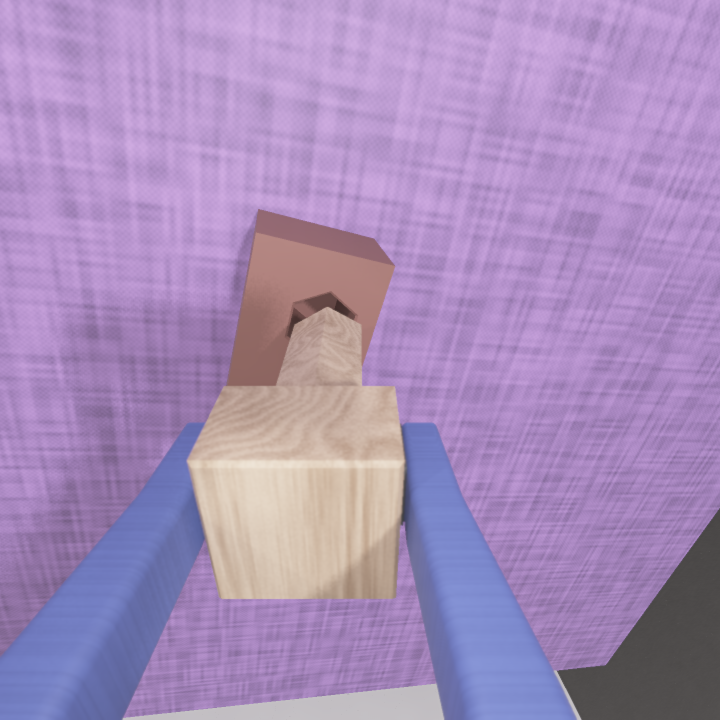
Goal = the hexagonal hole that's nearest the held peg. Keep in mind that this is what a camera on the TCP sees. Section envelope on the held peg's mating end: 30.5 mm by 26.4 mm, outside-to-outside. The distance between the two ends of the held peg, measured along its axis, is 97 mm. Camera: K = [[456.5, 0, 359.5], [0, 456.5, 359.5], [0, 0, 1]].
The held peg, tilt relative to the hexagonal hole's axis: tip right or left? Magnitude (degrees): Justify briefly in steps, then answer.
Tip at (328, 342)
50 mm back along its center line: (318, 414)
If it were straight, that would be at (346, 415)
The difference has a component of 27.0 px left
At about 3.25 px/mm, that's 27.0 / 3.25 = 8.3 mm
Its tail end leans asin(8.3 / 50) = 10° that way, so its tip points right
=> 10° right
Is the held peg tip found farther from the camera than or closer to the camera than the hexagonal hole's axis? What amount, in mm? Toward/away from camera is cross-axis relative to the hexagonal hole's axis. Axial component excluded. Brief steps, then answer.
Tip at (328, 342), hexagonal hole at (321, 326)
Gap along the axis ≈ 14.5 mm
Pushed straight in, it lands at (324, 326)
Its miss has a component of 1.0 px farther from the camera
Scale that way ≈ 2.1 px/mm
Offset = 1.0 / 2.1 = 0.5 mm
=> 0.5 mm farther
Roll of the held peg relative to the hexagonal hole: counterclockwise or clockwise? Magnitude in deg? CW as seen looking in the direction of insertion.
16° counterclockwise
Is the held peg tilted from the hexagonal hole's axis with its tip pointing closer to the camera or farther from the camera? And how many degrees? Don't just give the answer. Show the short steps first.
Tip at (328, 342)
50 mm back along its center line: (318, 414)
If it were straight, that would be at (346, 415)
The difference has a component of 6.1 px closer to the camera
At about 2.62 px/mm, that's 6.1 / 2.62 = 2.3 mm
Its tail end leans asin(2.3 / 50) = 3° that way, so its tip points farther from the camera
=> 3° farther
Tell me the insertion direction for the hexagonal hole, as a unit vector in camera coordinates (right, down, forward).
[-0.17, -0.49, 0.86]
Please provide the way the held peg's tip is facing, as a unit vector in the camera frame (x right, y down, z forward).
[0.00, -0.48, 0.88]
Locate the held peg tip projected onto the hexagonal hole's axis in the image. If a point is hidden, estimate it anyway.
(325, 341)
